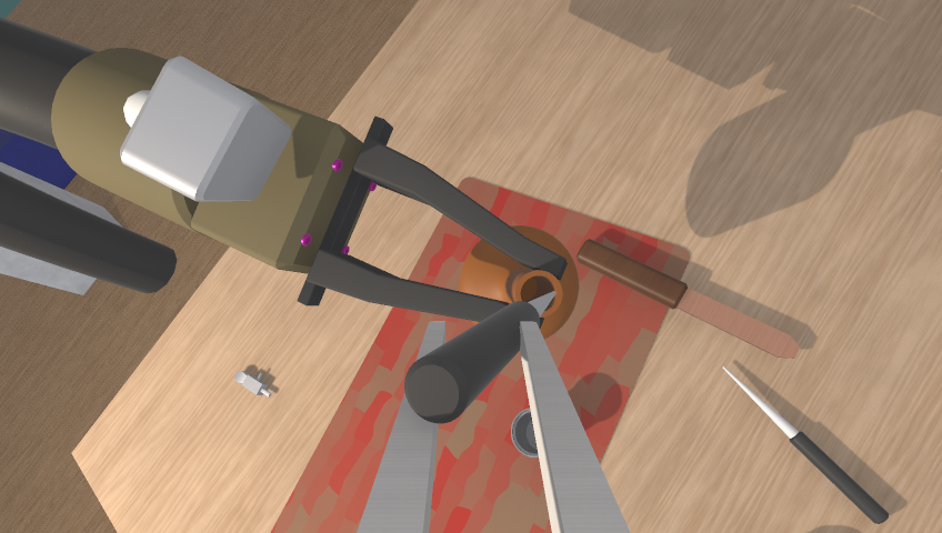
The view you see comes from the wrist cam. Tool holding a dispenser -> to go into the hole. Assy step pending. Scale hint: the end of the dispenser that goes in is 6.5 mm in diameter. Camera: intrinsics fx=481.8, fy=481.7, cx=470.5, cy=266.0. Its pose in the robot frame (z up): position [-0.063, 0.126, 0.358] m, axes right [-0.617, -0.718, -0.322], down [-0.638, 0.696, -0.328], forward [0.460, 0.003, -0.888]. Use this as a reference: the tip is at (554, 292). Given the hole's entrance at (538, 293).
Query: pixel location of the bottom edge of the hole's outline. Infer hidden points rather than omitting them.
(538, 312)
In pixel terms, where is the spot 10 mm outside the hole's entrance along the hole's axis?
(543, 295)
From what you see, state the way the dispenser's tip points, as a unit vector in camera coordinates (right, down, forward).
[0.31, -0.07, 0.95]
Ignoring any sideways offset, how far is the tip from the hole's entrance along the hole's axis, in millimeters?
Hard to tell when looking along the axis: probably 2 to 21 mm. A look from the side would help.
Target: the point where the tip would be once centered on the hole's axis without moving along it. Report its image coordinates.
(543, 295)
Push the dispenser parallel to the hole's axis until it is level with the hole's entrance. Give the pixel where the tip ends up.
(549, 291)
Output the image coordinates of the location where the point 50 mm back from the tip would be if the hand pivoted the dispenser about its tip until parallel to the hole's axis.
(590, 305)
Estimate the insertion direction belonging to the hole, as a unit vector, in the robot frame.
[0.47, 0.00, -0.88]
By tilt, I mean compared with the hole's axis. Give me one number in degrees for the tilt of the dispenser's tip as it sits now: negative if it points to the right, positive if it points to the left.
-18°
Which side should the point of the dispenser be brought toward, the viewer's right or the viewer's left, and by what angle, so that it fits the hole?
The viewer's left, 18°
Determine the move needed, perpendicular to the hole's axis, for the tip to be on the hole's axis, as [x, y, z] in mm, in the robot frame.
[1.7, 3.4, 0.9]
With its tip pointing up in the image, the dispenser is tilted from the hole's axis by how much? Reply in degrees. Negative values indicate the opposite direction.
4
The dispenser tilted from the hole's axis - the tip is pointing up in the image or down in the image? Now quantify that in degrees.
up, 4°
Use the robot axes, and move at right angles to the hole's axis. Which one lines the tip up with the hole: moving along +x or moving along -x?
+x
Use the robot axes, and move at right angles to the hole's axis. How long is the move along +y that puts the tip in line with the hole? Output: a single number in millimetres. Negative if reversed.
3
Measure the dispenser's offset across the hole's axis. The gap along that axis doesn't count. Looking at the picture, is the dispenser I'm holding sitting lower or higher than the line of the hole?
higher
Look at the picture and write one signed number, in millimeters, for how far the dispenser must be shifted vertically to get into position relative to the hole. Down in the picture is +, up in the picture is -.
+1 mm
